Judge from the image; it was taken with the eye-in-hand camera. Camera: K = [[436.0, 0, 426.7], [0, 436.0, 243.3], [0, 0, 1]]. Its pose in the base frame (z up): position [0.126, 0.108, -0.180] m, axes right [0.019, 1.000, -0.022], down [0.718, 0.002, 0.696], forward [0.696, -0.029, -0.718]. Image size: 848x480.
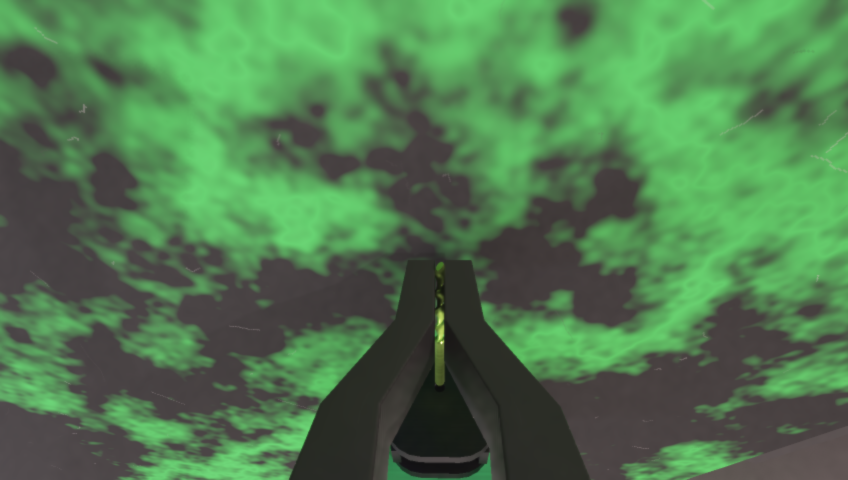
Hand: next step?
It's lined up and straight, so slide it straight in.
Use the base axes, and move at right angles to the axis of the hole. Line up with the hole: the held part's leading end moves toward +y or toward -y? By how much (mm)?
0 mm
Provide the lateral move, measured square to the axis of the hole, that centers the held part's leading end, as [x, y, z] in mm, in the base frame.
[0.0, 0.0, 0.0]
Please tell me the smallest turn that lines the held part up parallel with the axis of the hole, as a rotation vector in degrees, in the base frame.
[0, 0, 0]
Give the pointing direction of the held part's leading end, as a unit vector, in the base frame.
[1.00, 0.00, 0.00]
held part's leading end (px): [439, 381]
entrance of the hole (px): [439, 387]
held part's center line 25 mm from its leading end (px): [439, 343]
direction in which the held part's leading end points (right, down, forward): [0.02, 0.72, 0.70]
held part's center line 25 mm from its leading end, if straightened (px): [439, 342]
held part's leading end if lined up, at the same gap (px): [439, 381]
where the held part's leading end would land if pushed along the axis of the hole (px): [439, 387]
